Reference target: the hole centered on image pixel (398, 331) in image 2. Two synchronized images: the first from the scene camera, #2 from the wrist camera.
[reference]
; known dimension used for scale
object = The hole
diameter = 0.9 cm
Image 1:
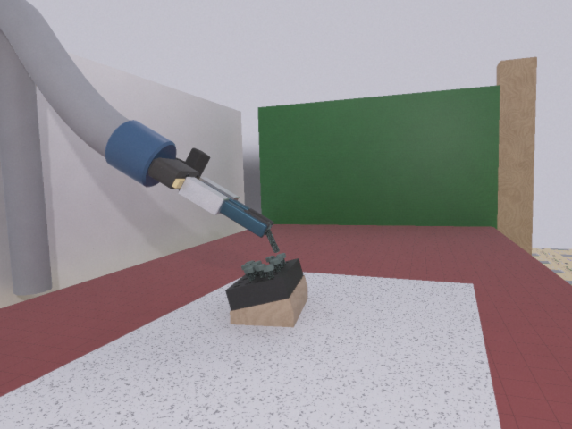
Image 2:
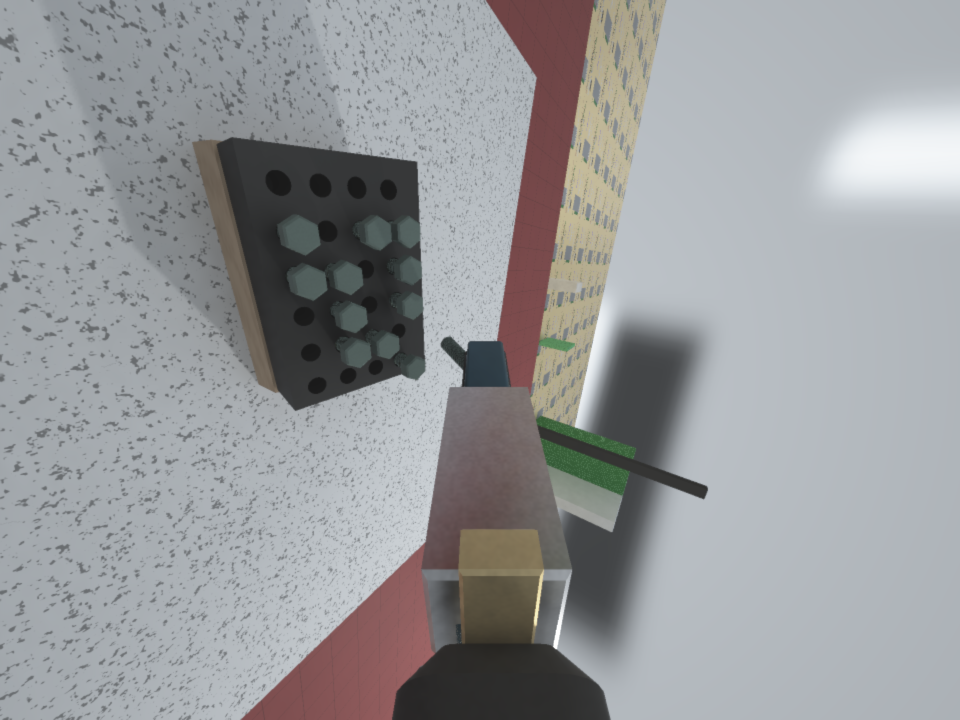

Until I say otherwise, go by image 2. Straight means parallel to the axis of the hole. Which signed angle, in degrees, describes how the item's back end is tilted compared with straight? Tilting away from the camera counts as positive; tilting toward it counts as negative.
+6°

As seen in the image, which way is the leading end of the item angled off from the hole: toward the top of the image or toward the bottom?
top

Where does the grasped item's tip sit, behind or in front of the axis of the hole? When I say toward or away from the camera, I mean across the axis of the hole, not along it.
Behind

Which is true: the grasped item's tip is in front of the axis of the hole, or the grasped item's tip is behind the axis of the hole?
Behind
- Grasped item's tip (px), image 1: [277, 251]
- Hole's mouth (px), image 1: [274, 274]
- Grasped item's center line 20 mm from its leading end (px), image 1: [270, 238]
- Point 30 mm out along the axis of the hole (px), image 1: [268, 252]
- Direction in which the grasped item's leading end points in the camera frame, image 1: [0.38, 0.87, 0.31]
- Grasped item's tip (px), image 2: [446, 342]
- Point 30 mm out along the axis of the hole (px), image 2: [430, 346]
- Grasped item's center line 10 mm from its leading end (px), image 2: [456, 353]
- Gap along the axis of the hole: 28 mm
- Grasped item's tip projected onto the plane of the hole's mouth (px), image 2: [415, 328]
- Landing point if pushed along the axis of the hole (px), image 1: [283, 272]
